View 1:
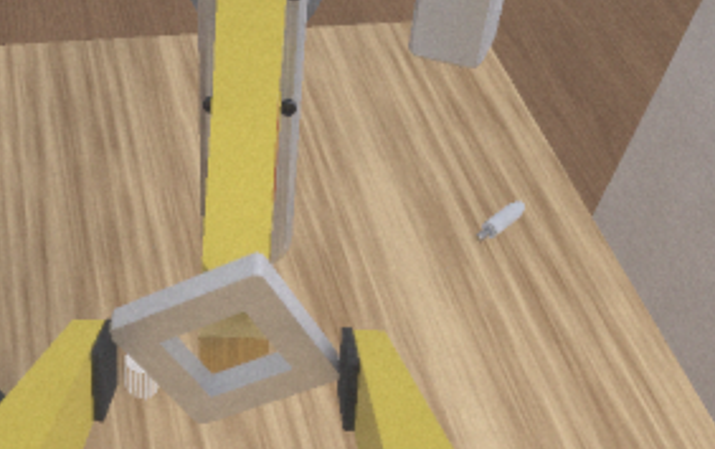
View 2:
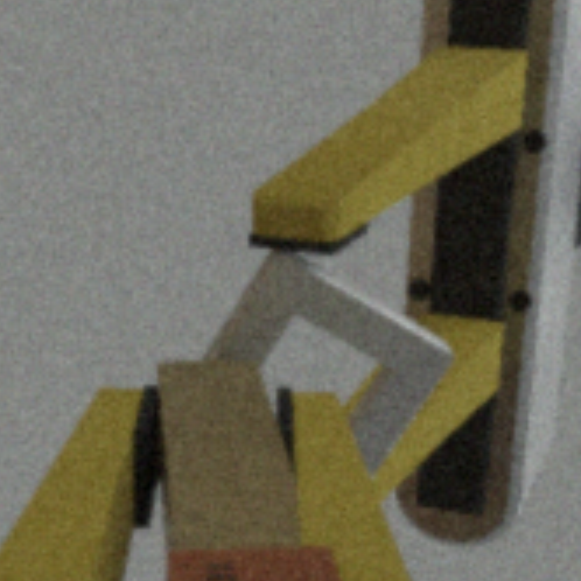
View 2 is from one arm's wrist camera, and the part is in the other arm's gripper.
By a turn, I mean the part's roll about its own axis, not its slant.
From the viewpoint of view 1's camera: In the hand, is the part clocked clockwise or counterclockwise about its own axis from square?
counterclockwise
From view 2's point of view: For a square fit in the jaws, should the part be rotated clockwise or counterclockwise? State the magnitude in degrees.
31° counterclockwise
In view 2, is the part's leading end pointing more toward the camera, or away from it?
toward
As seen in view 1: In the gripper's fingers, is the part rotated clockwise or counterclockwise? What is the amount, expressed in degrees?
31° counterclockwise
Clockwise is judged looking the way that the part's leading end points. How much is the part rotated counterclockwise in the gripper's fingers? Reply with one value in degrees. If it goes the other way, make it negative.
31
